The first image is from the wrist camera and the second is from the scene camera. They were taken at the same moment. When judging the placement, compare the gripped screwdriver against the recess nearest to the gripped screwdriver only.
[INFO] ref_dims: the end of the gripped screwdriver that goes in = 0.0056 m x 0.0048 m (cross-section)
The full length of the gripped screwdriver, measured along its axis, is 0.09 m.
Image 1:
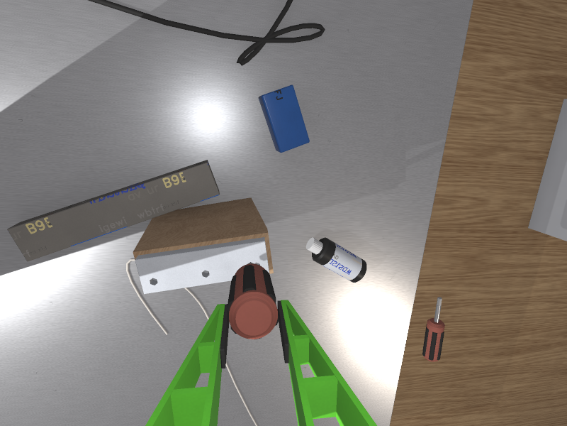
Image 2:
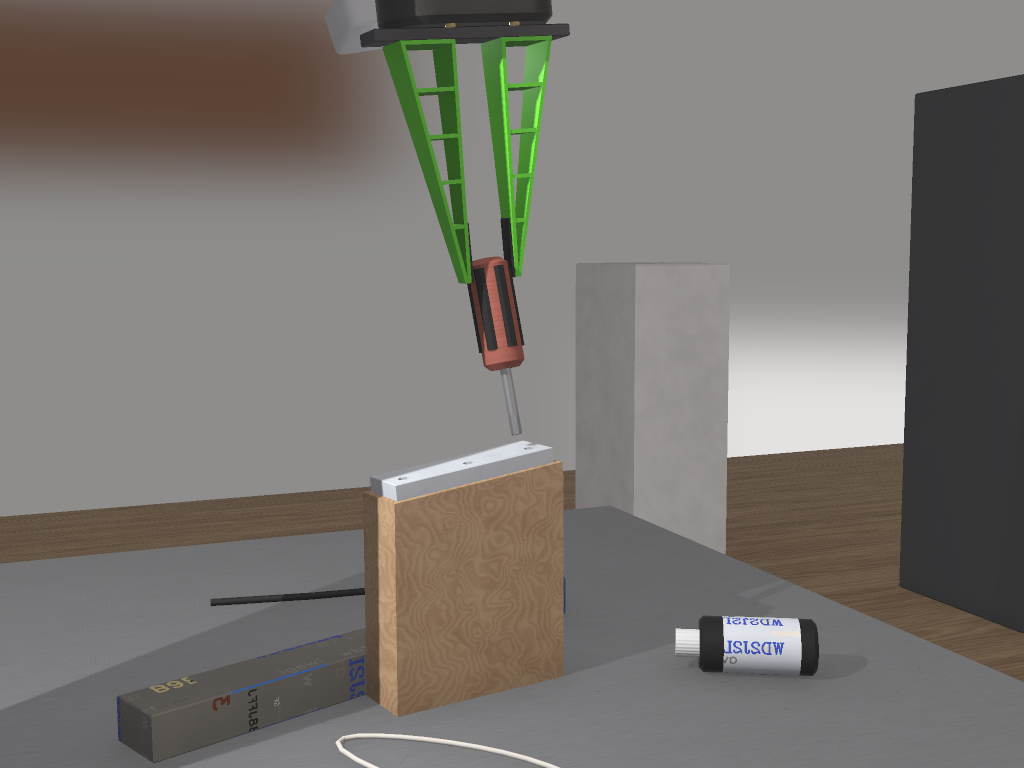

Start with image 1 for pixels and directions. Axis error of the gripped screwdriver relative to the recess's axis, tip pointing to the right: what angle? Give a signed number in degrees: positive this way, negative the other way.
-1
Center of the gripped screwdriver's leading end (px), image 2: [516, 434]
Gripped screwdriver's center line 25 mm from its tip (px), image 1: [251, 275]
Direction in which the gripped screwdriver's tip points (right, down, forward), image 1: [-0.11, -0.09, 0.99]
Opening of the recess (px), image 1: [256, 266]
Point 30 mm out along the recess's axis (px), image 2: [523, 389]
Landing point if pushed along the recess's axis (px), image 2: [518, 448]

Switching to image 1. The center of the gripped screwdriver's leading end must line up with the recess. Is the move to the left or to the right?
Right

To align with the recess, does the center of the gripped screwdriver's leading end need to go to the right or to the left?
Right
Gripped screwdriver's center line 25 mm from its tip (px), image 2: [508, 385]
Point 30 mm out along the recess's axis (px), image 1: [258, 287]
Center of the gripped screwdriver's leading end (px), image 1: [250, 265]
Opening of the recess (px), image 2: [529, 448]

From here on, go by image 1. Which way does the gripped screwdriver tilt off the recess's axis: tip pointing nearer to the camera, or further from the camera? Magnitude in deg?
12° further

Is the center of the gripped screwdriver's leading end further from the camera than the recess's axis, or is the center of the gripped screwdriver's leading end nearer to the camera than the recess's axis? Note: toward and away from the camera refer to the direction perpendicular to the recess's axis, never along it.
Nearer
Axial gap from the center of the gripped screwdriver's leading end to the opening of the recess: 7.2 mm
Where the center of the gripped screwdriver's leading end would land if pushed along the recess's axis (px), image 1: [250, 261]

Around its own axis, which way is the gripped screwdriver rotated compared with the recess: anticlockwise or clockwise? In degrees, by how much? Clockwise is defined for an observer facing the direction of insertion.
Unclear from this view: somewhere between 22° clockwise and 11° anticlockwise. I'd look again from closer, or from another side.

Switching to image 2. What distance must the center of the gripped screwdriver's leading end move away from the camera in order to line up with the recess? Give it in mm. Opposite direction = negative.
-1.7

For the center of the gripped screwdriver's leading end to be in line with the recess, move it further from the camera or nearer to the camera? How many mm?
1.7 mm nearer
